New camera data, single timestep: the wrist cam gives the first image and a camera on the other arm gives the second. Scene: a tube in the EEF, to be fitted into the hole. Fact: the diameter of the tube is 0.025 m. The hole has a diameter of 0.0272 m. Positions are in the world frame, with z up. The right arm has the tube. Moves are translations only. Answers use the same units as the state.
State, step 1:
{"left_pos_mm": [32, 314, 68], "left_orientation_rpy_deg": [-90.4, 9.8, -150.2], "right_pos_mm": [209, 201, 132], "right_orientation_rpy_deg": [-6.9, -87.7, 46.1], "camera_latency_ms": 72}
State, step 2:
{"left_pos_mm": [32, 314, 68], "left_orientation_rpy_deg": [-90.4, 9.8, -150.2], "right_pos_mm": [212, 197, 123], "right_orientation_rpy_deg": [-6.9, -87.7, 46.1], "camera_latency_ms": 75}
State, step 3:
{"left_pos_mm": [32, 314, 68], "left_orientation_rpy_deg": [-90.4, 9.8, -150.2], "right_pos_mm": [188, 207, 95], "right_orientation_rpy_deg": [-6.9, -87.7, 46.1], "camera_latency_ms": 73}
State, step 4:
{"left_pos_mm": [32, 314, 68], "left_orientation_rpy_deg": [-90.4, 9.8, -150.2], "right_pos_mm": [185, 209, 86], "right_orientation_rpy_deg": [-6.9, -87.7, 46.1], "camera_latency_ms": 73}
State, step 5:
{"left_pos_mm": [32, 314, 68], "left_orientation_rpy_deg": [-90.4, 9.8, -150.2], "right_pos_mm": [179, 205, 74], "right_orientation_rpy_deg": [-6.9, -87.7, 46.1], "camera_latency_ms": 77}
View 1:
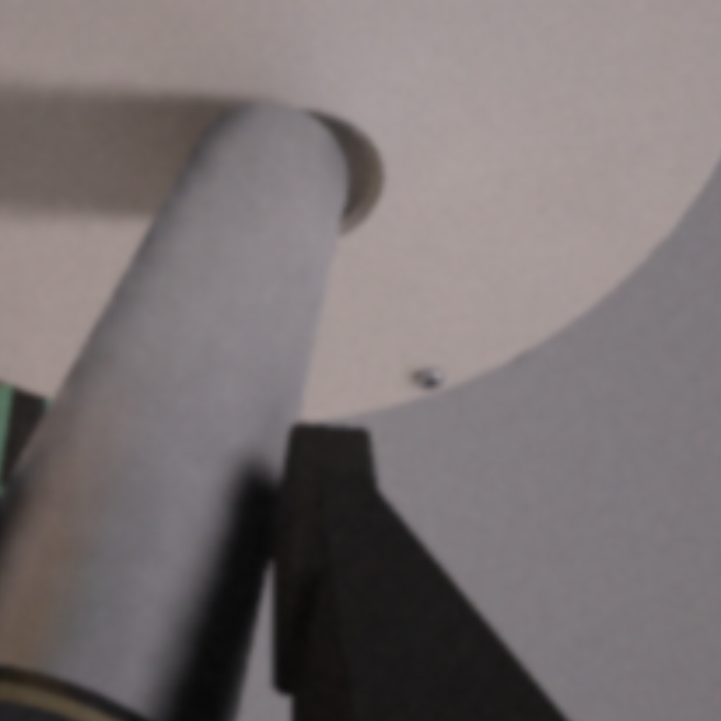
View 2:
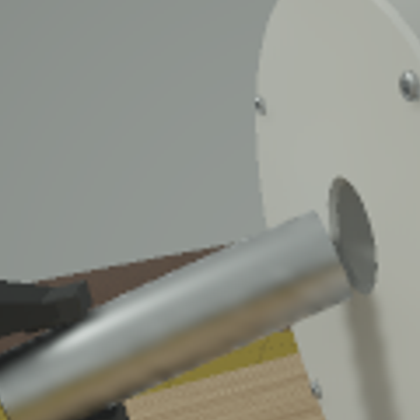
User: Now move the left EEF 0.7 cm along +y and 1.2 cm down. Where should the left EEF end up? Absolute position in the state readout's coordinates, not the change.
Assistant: [32, 321, 56]
